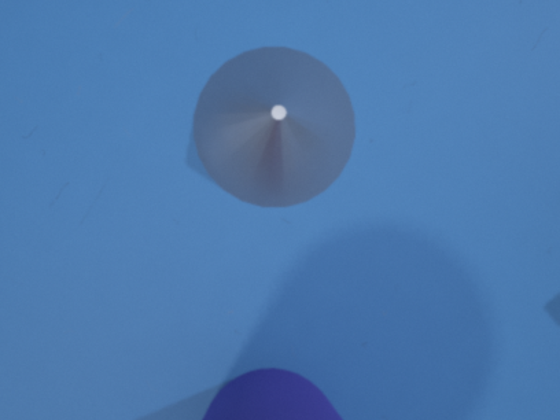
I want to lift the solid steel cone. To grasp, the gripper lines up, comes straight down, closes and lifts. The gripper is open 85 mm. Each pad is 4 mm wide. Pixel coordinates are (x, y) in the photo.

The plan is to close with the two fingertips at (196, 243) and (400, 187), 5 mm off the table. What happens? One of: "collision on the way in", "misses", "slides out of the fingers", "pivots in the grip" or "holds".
misses
